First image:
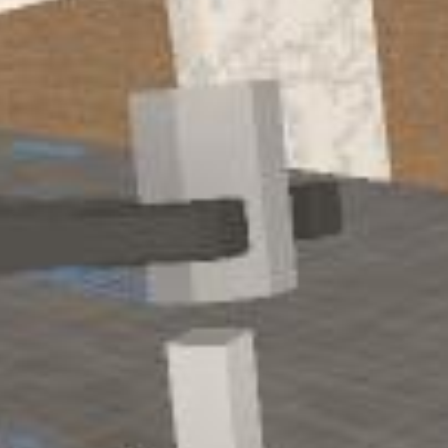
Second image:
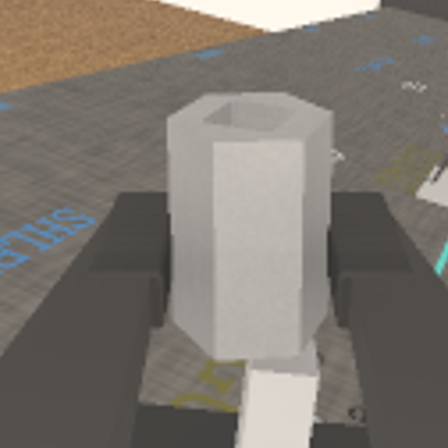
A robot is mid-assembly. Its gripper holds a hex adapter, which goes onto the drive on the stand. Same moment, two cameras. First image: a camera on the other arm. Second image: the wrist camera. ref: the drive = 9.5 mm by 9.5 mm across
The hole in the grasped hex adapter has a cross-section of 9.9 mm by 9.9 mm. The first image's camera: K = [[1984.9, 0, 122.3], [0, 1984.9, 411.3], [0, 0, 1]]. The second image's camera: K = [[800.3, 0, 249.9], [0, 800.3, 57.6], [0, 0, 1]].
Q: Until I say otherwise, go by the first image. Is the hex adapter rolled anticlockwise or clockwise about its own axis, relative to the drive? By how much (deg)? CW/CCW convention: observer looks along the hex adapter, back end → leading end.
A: 24° clockwise
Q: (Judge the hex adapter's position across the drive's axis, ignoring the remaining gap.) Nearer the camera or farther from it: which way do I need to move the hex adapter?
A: Nearer the camera.
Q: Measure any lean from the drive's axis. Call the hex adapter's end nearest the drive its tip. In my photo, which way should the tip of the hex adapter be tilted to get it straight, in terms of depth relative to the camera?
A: Away from the camera
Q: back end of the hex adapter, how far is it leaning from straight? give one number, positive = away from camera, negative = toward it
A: +8°
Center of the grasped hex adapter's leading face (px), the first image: [224, 296]
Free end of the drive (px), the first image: [209, 336]
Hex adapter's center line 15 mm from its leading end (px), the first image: [214, 192]
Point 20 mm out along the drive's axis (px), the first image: [195, 198]
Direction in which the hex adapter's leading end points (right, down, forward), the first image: [0.10, 0.99, 0.14]
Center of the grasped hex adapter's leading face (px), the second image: [250, 318]
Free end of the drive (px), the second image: [283, 353]
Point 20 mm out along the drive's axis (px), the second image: [302, 220]
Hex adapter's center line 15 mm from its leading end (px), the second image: [250, 220]
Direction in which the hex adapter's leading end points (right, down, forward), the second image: [0.00, 0.96, 0.26]
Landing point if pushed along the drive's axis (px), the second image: [246, 349]
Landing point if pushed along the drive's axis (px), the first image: [227, 327]
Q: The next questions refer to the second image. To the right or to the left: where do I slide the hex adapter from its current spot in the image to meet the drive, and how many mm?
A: To the right, 5 mm
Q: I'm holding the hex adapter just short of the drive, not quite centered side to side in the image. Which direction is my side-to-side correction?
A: Rightward.
